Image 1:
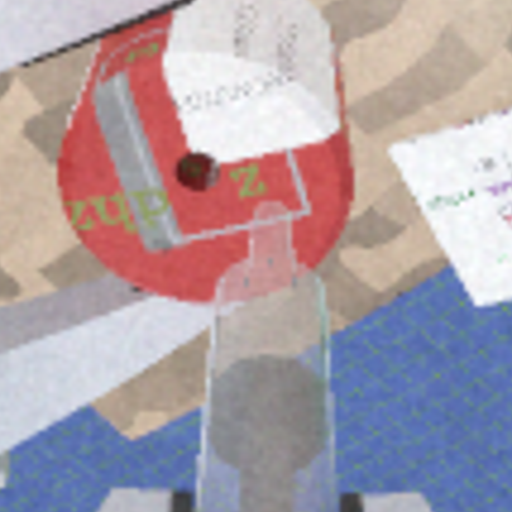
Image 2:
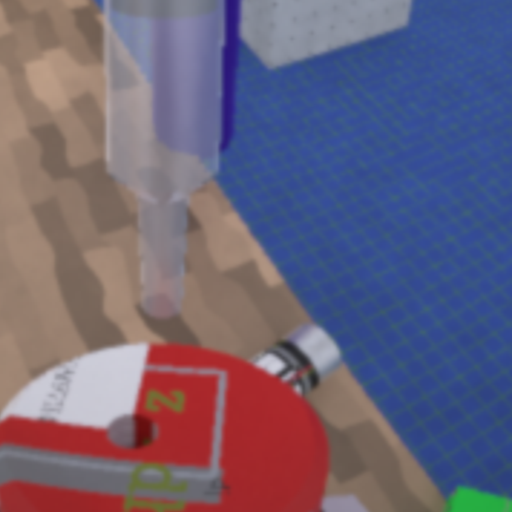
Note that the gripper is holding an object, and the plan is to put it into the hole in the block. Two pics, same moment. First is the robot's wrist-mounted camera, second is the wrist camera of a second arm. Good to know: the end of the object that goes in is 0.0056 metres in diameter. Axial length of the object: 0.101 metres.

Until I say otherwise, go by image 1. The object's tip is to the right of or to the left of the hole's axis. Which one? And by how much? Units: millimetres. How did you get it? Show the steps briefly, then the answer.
Tip at (271, 216), hole at (197, 171)
Gap along the axis ≈ 12.3 mm
Pushed straight in, it lands at (272, 170)
Its miss has a component of 74.2 px to the right
Scale that way ≈ 7.76 px/mm
Offset = 74.2 / 7.76 = 9.6 mm
=> right, 9.6 mm
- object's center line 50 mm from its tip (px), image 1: (267, 484)
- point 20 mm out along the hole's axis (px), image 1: (187, 248)
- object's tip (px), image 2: (162, 306)
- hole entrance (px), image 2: (132, 430)
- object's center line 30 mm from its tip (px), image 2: (163, 68)
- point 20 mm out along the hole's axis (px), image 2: (128, 297)
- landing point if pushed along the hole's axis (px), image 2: (162, 382)
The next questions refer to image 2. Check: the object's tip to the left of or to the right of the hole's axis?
right
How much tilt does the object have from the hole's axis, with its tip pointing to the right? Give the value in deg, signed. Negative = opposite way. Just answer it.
0
